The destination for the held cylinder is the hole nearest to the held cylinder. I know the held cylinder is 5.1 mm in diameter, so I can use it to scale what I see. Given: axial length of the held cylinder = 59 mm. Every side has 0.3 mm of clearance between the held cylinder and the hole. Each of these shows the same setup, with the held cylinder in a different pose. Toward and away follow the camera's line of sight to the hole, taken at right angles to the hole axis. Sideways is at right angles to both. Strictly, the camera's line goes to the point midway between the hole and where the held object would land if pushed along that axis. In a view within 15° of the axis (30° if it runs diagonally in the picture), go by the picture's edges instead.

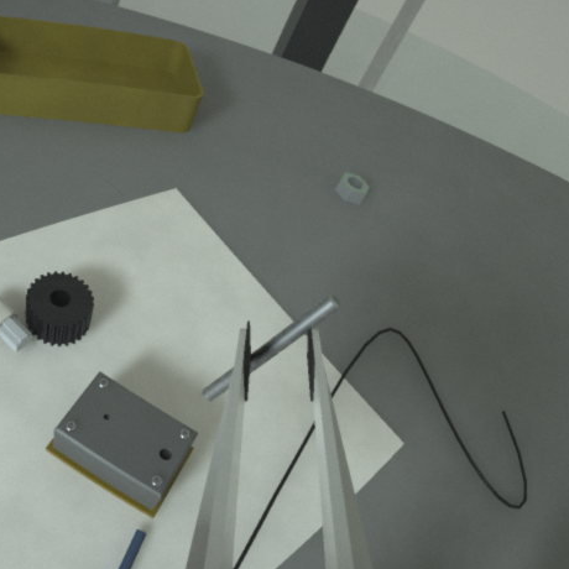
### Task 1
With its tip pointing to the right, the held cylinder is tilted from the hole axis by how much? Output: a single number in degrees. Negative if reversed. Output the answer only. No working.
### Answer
-18

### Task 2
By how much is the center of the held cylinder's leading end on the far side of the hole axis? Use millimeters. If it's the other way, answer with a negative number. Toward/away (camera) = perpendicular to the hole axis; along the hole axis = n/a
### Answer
-3.2

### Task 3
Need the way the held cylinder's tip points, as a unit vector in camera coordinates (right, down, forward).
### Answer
[-0.71, 0.60, 0.37]

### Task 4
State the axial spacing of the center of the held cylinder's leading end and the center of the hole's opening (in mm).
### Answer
67.3

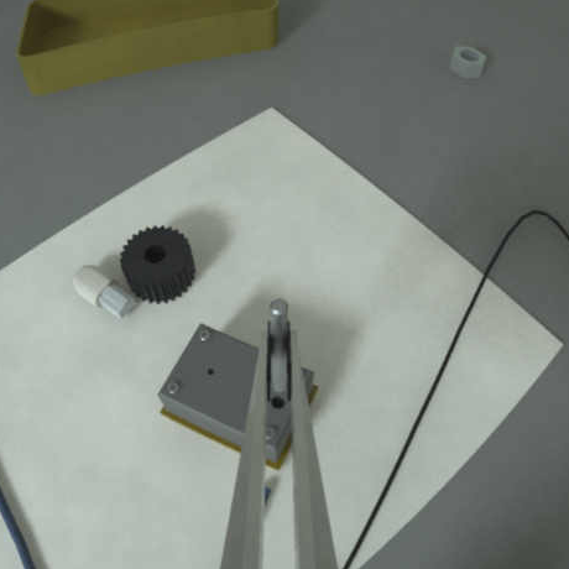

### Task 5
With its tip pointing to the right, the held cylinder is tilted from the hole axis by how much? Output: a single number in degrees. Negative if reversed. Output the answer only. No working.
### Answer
0

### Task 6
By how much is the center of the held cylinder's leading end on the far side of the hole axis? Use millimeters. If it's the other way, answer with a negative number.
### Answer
-1.8

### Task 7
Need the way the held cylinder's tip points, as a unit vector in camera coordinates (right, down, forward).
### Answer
[0.00, 0.60, 0.80]

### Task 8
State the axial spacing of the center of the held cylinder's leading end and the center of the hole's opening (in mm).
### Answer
23.4

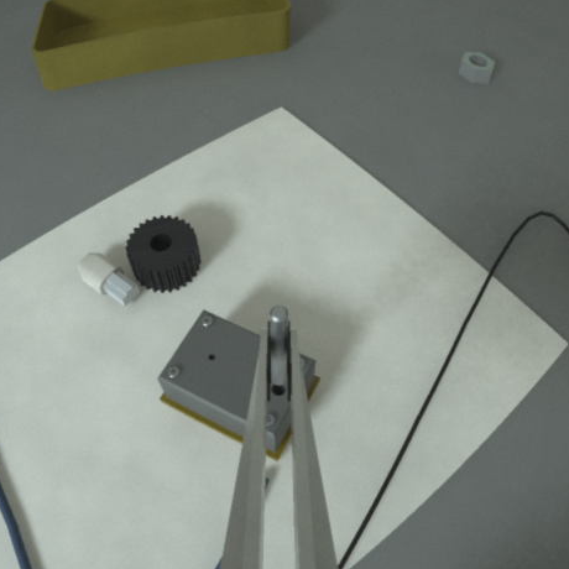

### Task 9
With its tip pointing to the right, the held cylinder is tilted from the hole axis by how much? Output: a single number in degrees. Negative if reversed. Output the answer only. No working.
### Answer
0

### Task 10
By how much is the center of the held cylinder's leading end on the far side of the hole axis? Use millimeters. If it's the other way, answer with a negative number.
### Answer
-3.7

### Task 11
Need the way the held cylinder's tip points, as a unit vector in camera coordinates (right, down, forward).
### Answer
[0.00, 0.53, 0.85]

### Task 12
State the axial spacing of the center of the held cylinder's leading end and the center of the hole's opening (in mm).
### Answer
18.7

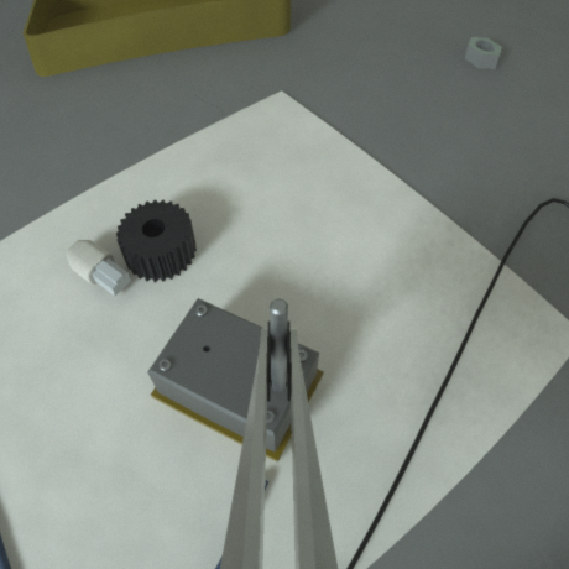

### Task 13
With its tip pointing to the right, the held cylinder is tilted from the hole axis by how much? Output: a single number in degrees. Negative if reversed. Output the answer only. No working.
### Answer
0

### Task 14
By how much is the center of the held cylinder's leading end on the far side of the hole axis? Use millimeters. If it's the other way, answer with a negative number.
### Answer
-2.0

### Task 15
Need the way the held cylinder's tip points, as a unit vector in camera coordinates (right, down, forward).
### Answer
[0.00, 0.60, 0.80]

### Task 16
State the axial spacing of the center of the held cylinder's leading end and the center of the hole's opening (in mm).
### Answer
1.4
